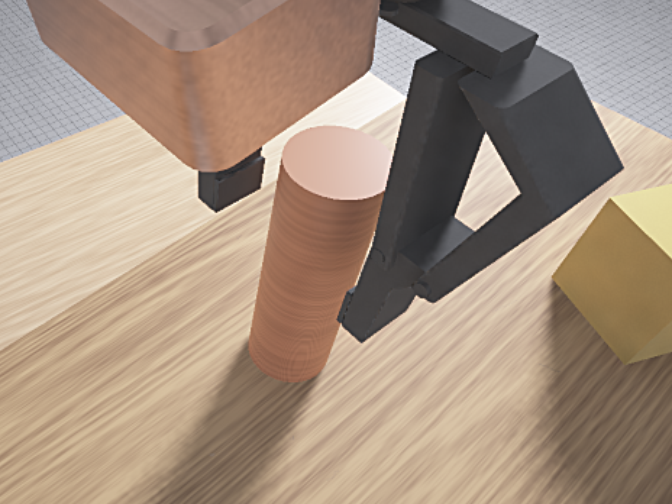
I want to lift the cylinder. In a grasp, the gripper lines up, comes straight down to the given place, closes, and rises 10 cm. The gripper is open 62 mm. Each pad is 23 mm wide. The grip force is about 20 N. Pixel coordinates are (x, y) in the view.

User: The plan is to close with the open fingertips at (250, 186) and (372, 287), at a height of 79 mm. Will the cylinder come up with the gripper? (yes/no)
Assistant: yes
